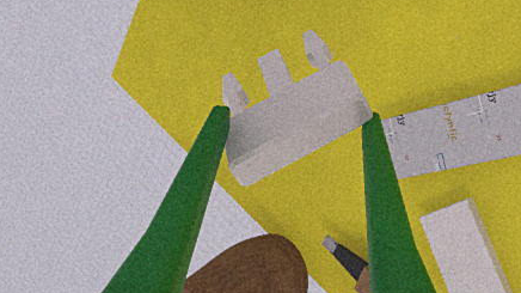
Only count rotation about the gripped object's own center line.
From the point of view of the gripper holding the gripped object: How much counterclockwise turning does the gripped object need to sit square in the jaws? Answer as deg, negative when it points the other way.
-27
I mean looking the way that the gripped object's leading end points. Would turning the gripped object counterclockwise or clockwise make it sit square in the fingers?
Clockwise
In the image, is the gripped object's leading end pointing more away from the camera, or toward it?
Away
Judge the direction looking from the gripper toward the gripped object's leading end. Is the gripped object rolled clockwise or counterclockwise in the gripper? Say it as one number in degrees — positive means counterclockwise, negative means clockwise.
27
